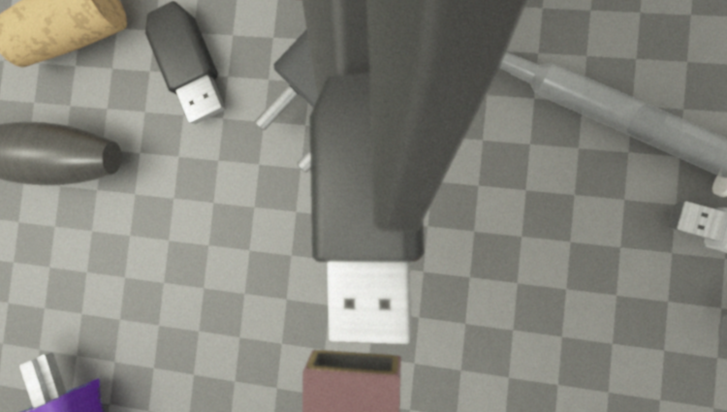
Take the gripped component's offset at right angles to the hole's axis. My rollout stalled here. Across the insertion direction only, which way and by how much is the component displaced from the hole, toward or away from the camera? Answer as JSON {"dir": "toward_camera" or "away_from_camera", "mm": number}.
{"dir": "toward_camera", "mm": 3}
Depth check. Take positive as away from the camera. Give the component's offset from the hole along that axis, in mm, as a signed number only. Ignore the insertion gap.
-3
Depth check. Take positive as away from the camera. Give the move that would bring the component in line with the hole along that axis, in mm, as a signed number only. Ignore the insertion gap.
+3
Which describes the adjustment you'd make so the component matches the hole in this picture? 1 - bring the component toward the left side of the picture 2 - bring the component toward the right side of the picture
1
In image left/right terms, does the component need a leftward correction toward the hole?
Yes
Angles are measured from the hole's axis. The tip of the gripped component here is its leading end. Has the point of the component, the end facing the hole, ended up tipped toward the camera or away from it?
Toward the camera
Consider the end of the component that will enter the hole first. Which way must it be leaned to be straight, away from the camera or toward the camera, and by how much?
Away from the camera, 11°
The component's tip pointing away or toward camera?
toward
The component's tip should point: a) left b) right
a
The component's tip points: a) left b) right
b
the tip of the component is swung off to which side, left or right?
right
